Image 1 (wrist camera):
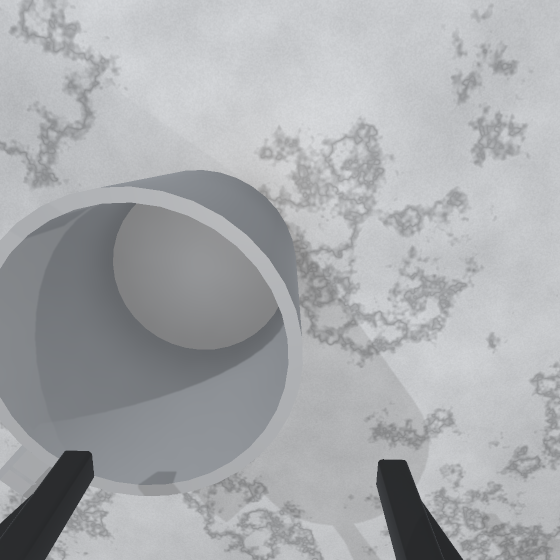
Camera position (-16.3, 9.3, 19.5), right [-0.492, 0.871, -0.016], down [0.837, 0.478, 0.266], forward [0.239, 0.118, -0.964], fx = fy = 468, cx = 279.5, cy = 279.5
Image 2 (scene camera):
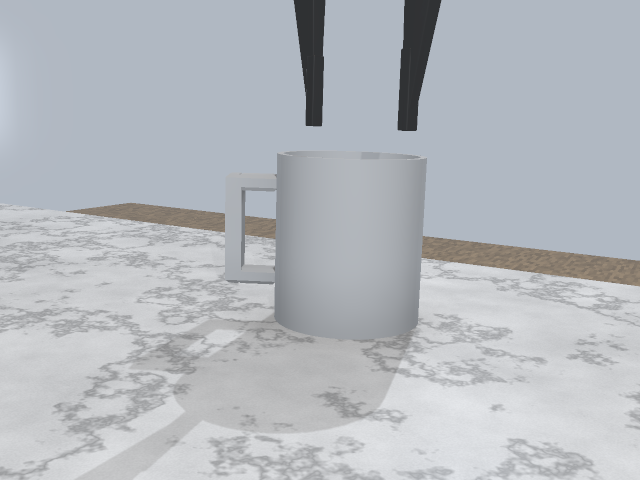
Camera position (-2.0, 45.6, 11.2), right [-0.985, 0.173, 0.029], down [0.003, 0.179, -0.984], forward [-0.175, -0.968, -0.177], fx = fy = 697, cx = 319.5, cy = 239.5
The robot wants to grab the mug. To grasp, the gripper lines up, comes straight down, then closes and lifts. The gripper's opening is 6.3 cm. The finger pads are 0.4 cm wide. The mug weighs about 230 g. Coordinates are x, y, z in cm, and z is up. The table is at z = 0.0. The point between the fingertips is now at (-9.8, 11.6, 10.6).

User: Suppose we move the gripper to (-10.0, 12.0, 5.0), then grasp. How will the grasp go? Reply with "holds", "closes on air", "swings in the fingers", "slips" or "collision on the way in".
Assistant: holds
